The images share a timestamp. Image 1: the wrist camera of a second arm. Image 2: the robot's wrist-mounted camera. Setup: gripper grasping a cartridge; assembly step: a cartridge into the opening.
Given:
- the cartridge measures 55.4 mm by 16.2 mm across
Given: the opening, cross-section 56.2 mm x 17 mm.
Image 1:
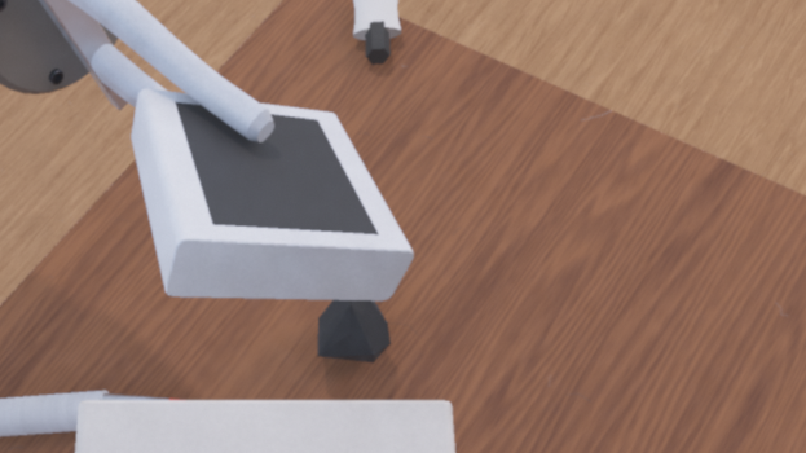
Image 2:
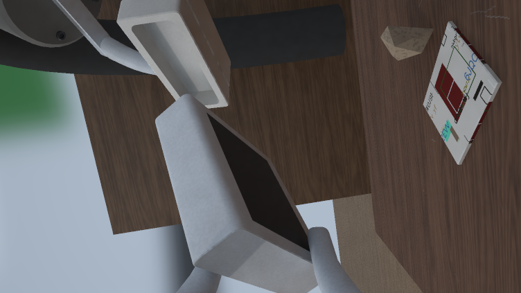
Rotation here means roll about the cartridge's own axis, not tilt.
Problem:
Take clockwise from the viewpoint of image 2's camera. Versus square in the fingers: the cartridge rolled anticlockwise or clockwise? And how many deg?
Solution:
Anticlockwise, 34°
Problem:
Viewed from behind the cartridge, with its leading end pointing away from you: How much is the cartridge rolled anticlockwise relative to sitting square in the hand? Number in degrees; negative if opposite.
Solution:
34
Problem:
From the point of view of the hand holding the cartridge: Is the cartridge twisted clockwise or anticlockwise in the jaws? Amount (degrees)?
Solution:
Anticlockwise, 34°
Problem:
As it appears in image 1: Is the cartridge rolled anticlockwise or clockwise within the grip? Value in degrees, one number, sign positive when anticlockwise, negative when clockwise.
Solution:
-34
